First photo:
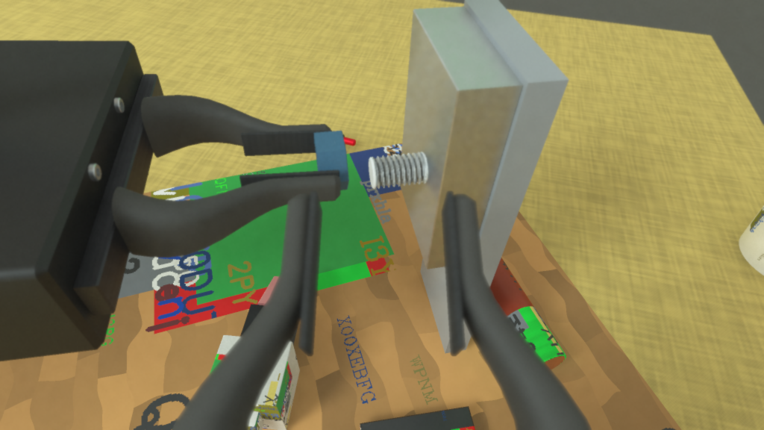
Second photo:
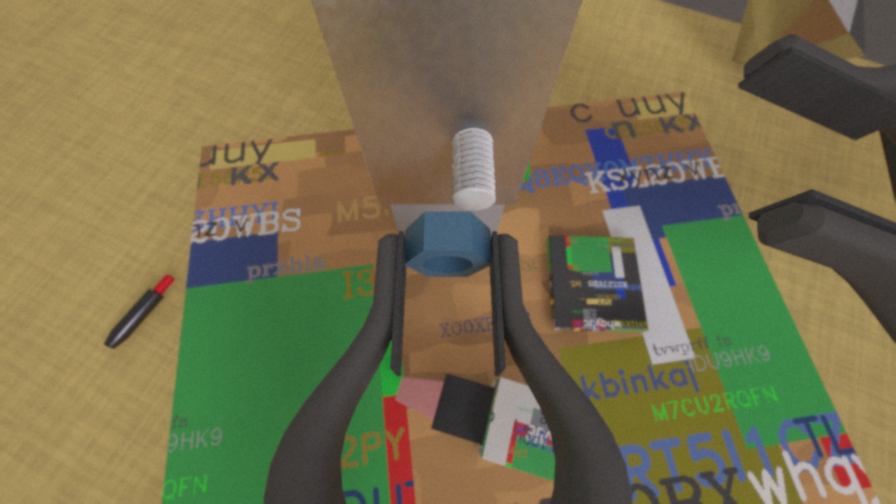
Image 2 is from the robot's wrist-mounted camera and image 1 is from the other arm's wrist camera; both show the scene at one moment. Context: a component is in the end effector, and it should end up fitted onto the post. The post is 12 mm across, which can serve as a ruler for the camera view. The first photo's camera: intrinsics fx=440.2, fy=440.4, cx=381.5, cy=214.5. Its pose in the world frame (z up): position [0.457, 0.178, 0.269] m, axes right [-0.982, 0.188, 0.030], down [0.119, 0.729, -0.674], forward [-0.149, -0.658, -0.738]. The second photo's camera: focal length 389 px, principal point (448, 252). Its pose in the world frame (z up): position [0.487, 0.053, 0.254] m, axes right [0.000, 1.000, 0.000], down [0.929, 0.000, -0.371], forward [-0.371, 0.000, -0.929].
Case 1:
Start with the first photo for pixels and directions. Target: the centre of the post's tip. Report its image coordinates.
(371, 173)
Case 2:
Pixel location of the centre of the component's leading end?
(345, 160)
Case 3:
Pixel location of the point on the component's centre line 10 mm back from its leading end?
(317, 163)
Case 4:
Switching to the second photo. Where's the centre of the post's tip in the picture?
(474, 201)
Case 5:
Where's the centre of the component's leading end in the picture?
(447, 228)
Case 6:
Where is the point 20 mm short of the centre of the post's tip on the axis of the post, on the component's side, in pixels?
(476, 270)
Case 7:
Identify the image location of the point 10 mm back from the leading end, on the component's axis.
(447, 264)
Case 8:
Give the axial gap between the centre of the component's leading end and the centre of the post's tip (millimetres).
9 mm
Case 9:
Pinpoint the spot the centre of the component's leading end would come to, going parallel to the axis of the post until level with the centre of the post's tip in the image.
(447, 199)
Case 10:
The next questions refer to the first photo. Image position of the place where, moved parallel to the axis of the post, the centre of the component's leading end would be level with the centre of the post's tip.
(367, 158)
